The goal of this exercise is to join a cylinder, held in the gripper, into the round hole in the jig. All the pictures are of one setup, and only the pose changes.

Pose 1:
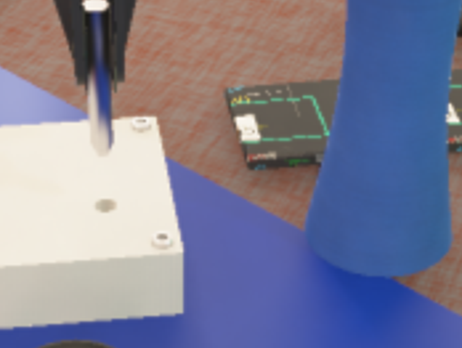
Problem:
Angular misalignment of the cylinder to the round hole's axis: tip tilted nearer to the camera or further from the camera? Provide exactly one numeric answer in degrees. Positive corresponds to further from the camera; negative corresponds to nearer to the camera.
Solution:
0

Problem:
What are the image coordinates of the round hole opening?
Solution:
[105, 205]

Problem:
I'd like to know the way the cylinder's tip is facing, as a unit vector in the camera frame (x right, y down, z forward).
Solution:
[-0.01, 0.73, 0.68]

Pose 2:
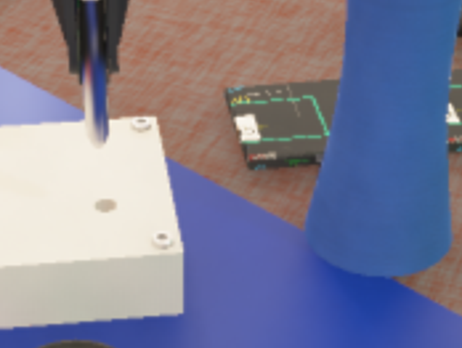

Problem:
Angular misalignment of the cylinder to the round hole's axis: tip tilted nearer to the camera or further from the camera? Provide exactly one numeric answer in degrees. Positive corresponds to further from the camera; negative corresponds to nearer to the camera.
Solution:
0

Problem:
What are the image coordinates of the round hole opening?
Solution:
[105, 205]

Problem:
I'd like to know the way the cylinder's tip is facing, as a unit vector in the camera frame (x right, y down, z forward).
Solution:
[-0.01, 0.73, 0.68]

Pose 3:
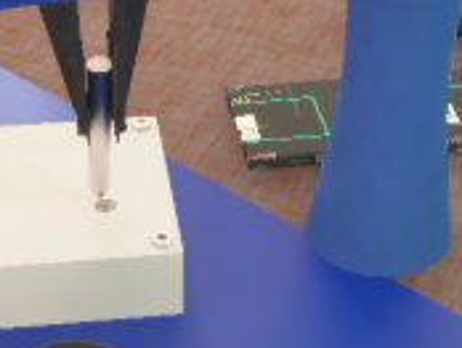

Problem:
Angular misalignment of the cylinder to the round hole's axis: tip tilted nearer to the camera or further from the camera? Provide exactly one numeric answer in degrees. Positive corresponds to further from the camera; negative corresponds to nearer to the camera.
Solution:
+7

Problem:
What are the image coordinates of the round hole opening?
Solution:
[105, 205]

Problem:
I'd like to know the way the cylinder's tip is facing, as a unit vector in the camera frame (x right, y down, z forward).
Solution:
[-0.06, 0.65, 0.76]

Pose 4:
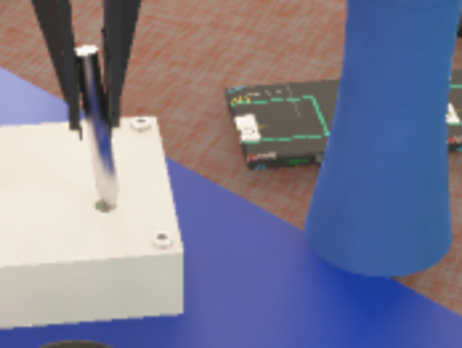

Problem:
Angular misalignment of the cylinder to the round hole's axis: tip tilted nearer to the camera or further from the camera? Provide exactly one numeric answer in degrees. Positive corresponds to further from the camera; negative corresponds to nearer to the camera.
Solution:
-12

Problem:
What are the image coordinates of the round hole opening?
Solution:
[105, 205]

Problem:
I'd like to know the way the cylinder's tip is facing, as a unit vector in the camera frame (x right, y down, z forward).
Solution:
[0.11, 0.85, 0.52]

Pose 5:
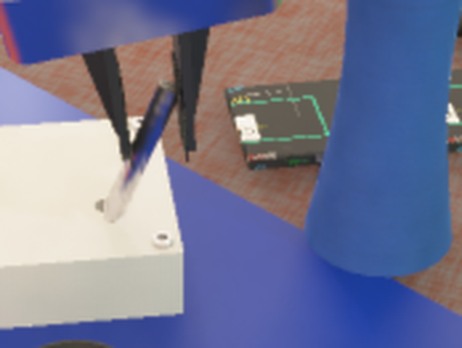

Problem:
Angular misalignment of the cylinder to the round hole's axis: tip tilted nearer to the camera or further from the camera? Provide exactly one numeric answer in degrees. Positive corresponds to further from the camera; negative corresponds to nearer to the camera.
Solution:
-1

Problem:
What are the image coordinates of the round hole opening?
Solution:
[105, 205]

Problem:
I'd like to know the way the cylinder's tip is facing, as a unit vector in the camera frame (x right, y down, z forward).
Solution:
[-0.40, 0.71, 0.58]

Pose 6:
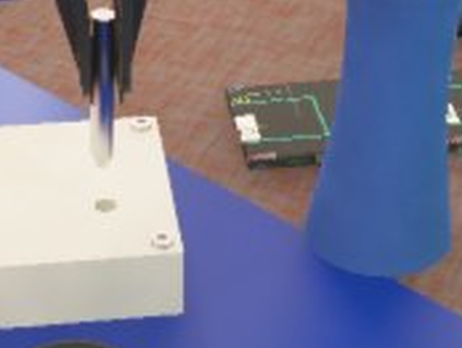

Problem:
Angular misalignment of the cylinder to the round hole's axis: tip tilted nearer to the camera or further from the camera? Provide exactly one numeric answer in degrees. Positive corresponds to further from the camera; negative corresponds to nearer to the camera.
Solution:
-4

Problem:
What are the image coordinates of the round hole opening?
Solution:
[105, 205]

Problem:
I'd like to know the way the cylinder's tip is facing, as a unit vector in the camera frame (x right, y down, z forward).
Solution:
[-0.05, 0.78, 0.62]

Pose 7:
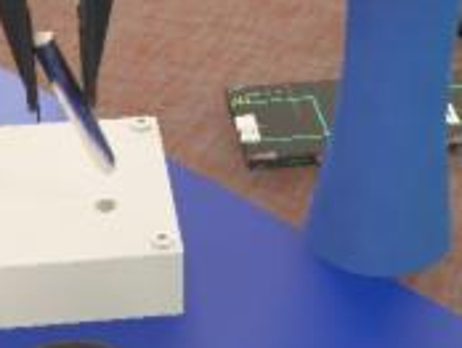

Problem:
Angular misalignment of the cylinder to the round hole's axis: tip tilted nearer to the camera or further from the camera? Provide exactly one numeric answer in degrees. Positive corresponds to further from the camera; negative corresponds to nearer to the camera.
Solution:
+1

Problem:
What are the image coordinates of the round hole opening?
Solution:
[105, 205]

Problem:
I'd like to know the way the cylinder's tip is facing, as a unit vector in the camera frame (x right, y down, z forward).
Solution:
[0.35, 0.66, 0.66]

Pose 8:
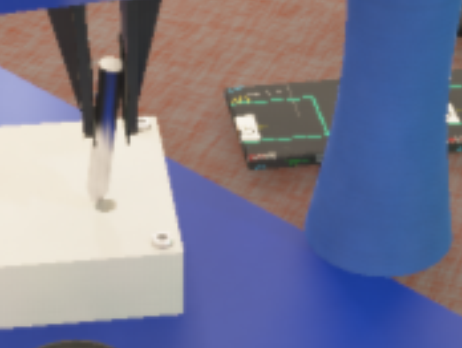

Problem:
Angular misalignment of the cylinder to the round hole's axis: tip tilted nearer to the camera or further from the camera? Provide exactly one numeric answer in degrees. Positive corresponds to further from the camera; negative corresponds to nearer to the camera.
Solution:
+4

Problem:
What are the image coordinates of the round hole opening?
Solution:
[105, 205]

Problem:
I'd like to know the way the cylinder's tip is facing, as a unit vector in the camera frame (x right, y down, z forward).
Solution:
[-0.15, 0.69, 0.71]
